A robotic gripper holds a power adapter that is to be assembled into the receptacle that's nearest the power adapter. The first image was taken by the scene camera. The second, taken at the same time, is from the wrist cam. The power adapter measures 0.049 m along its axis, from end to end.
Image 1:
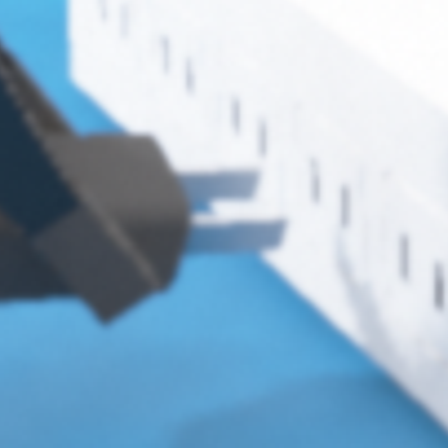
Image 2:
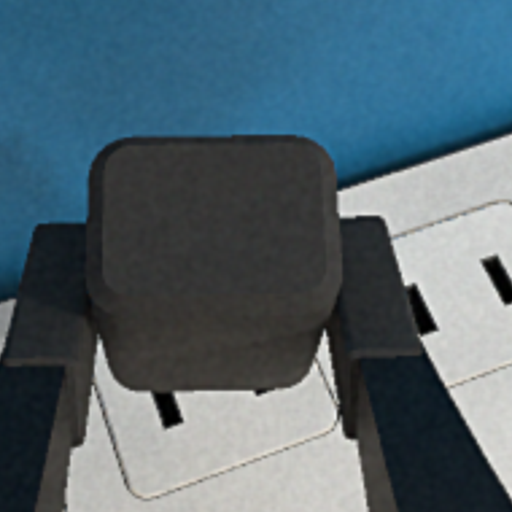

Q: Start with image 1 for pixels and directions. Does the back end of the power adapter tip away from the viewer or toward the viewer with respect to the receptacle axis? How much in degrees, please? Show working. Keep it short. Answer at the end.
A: If it were straight, the power adapter would be seen about 72° from end-on
It's seen about 67° from end-on
Its back end leans 72 - 67 = 5° toward the viewer, so its tip points away from the viewer
=> toward, 5°

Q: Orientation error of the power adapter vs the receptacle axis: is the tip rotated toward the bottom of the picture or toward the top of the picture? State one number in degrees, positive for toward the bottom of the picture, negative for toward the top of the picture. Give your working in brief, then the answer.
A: Tip at [272, 206]
20 mm back along its center line: [148, 212]
If it were straight, that would be at [146, 231]
The difference has a component of 18.7 px toward the top of the picture
At about 6.66 px/mm, that's 18.7 / 6.66 = 2.8 mm
Its back end leans asin(2.8 / 20) = 8° that way, so its tip points toward the bottom of the picture
=> 8

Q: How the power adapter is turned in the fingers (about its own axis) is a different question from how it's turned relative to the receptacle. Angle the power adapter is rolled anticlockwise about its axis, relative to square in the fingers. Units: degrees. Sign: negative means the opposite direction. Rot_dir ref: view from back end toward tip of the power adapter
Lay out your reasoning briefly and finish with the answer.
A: Across its tip, its midline runs from [268, 222] to [277, 189]
Square in the fingers, that would run from [268, 222] to [277, 189]
So it's rolled about 0°
=> 0

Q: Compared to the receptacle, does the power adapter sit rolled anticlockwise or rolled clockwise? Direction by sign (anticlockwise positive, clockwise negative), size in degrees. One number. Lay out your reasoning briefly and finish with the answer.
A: Across its tip, its midline runs from [268, 222] to [277, 189]
Matched to the receptacle, that would run from [270, 226] to [275, 186]
So it's rolled about 19° clockwise
=> -19
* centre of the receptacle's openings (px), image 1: [330, 194]
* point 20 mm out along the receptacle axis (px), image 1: [206, 219]
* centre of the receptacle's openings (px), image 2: [210, 383]
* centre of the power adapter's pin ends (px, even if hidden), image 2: [208, 354]
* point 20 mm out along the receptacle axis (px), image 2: [207, 318]
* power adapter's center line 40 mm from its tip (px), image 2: [212, 251]
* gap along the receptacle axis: 9.3 mm
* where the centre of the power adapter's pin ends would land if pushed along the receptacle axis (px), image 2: [210, 383]
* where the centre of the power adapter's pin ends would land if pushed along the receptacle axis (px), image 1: [330, 194]
